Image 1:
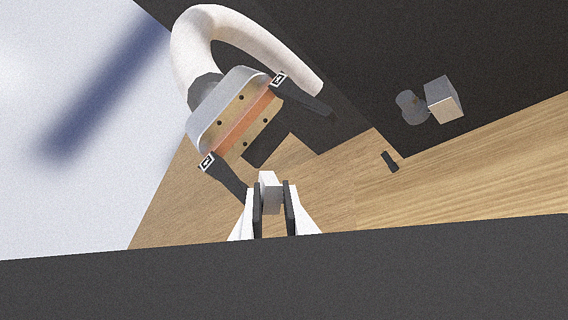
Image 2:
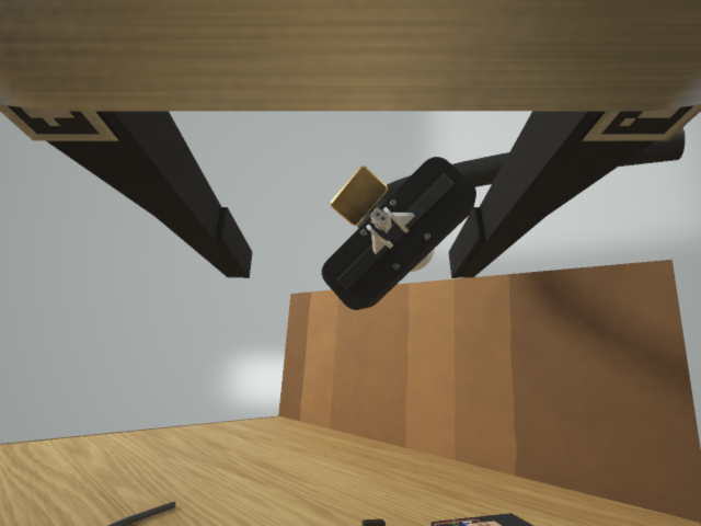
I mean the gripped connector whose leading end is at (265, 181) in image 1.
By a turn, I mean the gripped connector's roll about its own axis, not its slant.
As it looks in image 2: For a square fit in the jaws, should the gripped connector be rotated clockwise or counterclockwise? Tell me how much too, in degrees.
clockwise, 9.8°

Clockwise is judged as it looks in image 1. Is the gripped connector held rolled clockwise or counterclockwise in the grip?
clockwise
